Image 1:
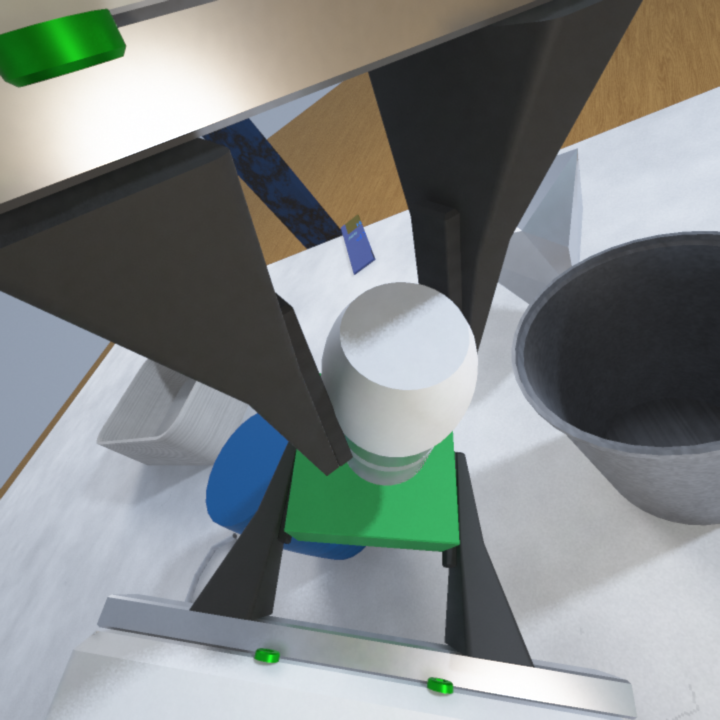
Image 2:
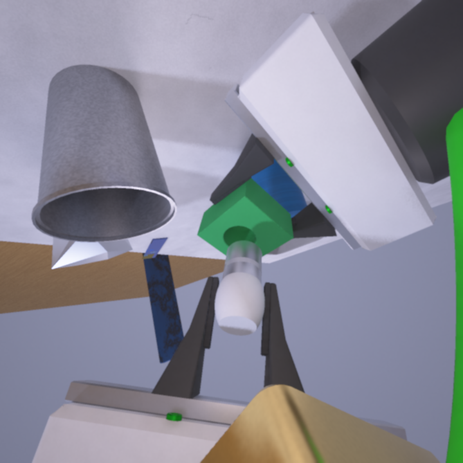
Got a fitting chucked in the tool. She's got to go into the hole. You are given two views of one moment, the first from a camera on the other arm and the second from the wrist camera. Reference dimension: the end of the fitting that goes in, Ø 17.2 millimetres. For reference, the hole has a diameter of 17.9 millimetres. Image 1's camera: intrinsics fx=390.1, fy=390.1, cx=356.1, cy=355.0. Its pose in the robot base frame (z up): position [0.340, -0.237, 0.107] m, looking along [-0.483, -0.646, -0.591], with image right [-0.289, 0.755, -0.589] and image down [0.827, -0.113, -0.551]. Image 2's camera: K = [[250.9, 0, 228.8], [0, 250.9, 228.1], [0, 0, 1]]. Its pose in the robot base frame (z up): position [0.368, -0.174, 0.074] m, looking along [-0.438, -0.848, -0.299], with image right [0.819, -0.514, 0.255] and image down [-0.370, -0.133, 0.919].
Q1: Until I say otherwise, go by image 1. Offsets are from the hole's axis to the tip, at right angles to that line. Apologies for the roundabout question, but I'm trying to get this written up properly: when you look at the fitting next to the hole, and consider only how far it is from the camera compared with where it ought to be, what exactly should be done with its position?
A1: Move it farther from the camera

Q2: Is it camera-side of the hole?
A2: Yes.

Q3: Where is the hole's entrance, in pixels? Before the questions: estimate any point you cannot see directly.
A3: [379, 437]

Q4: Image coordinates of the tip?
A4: [384, 441]

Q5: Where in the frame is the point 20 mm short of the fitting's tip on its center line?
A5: [392, 399]

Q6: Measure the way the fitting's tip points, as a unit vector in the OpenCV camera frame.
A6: [0.01, 0.51, 0.86]

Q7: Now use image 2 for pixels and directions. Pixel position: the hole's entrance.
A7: [239, 238]

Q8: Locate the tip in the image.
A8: [244, 252]

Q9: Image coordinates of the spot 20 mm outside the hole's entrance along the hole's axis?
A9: [236, 266]

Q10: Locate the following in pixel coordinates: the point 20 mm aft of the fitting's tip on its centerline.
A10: [241, 285]

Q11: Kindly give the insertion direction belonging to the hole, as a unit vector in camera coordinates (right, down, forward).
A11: [0.11, -0.65, 0.75]

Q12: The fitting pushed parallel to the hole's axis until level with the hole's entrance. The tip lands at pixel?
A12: [246, 232]

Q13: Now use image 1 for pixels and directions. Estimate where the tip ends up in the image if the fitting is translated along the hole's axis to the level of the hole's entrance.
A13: [381, 462]
